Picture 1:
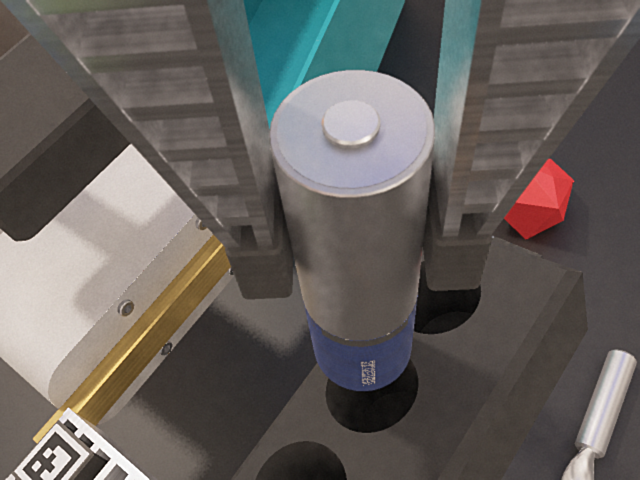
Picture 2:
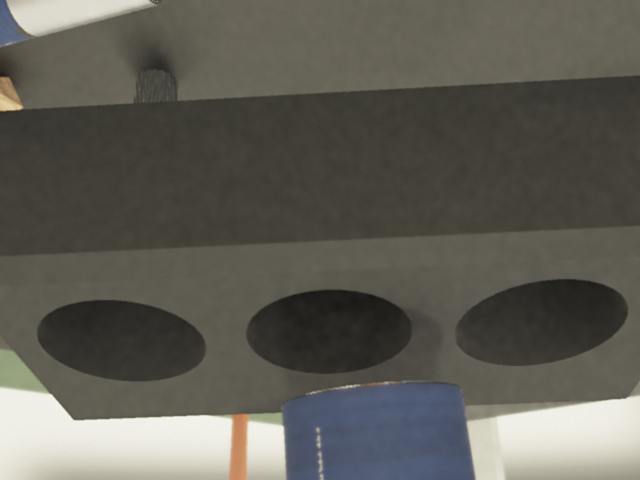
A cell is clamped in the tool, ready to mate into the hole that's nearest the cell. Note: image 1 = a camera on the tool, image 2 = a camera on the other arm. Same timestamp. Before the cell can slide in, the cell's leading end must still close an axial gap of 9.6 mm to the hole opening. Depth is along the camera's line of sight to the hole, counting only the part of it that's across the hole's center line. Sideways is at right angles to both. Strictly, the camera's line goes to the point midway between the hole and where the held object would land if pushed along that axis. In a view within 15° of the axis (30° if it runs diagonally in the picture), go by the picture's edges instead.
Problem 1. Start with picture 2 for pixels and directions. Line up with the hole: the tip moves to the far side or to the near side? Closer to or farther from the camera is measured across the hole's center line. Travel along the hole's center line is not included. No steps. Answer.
Far side

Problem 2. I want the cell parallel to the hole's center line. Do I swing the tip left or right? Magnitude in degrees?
3 degrees right

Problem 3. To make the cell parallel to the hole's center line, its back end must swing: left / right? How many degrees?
3 degrees left

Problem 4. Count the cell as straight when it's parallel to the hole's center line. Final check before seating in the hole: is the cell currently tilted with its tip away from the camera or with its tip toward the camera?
It is tilted with its tip 17° toward the camera.
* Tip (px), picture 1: [362, 344]
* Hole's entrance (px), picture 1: [371, 386]
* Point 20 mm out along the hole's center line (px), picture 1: [342, 341]
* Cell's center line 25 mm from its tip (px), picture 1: [359, 291]
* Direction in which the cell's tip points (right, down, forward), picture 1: [0.08, 0.53, 0.85]
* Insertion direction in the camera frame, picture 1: [0.34, 0.61, 0.72]
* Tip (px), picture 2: [370, 395]
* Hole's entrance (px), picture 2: [329, 335]
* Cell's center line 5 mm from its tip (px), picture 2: [375, 440]
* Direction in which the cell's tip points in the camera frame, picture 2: [-0.08, -0.93, 0.36]
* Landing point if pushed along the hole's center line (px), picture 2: [365, 325]
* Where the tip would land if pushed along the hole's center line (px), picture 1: [374, 365]

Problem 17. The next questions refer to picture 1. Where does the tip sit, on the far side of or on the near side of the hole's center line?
Far side

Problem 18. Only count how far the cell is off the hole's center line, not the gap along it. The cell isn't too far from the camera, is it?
Yes, it is.
